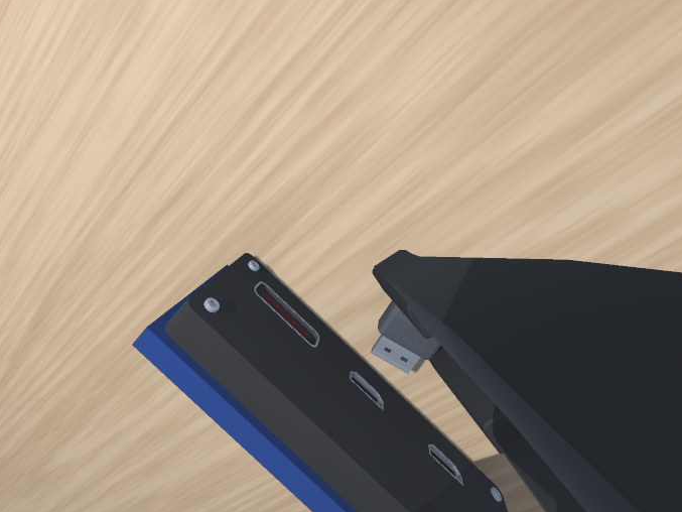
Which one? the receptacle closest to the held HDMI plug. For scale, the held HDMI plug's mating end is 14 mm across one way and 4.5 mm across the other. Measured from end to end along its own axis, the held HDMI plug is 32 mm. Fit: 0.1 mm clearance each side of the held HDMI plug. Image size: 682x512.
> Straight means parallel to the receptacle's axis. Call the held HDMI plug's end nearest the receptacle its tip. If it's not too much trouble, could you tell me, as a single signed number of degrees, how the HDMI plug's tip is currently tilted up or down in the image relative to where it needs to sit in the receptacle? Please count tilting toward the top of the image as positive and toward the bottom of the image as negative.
-14°
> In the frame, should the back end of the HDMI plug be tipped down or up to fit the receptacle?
down
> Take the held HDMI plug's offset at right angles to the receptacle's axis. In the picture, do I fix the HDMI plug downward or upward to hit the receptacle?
Fix it downward in the picture.
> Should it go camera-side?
Yes.
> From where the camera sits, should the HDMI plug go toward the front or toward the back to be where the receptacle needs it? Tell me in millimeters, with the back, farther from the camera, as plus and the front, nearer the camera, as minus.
-7.9 mm
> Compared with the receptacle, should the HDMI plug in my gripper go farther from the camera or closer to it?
It should go closer to the camera.
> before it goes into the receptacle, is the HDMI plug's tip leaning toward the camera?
no
